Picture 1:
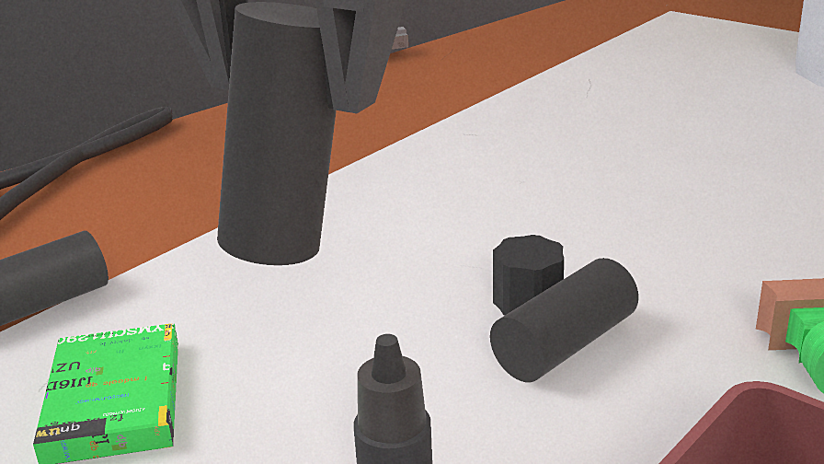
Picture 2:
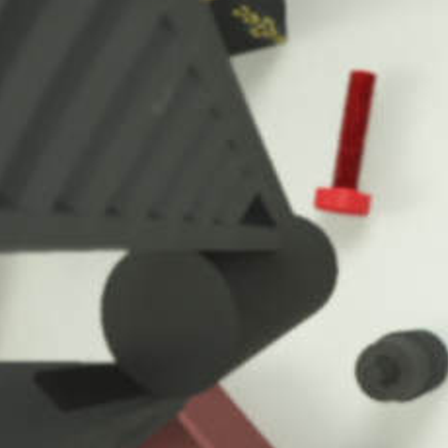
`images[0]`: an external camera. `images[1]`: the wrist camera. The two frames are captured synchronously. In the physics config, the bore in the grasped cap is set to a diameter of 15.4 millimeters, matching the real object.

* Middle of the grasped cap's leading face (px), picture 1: [268, 244]
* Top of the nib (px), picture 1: [386, 339]
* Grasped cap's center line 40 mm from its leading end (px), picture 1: [290, 30]
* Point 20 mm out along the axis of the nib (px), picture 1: [381, 255]
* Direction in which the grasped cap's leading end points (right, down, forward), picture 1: [-0.15, 0.92, 0.38]
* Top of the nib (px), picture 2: [371, 375]
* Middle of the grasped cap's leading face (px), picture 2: [285, 267]
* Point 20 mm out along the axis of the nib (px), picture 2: [336, 385]
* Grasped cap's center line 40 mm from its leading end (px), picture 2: [176, 316]
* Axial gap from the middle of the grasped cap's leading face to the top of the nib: 27.6 mm
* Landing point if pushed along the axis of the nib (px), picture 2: [342, 273]
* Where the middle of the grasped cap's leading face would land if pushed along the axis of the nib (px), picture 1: [283, 365]
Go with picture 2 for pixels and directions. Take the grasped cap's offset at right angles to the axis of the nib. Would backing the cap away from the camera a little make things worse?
Yes
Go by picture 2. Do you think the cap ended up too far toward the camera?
No
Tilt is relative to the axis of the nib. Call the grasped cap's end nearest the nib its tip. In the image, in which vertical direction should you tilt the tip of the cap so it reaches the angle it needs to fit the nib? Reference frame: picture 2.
Down
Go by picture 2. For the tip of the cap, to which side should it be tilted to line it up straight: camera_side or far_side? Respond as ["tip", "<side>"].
["tip", "camera_side"]
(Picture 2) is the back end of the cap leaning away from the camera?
no
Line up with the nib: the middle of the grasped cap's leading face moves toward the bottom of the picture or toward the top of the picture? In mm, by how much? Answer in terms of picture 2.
Down, 21.3 mm
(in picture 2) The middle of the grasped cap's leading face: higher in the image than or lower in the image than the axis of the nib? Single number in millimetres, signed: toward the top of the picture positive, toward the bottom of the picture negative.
+21.3
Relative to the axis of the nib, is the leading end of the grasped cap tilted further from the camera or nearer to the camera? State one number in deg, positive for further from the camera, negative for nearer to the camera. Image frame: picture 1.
-4
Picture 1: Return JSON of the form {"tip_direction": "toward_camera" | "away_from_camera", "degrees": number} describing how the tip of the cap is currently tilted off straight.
{"tip_direction": "toward_camera", "degrees": 4}
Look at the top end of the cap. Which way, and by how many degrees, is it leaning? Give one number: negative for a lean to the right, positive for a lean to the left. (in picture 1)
-11°
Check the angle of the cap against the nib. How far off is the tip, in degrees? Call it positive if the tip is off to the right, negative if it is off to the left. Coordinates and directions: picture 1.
-11°
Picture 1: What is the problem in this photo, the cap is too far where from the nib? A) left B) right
A
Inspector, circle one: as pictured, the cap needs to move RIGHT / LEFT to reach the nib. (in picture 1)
Right
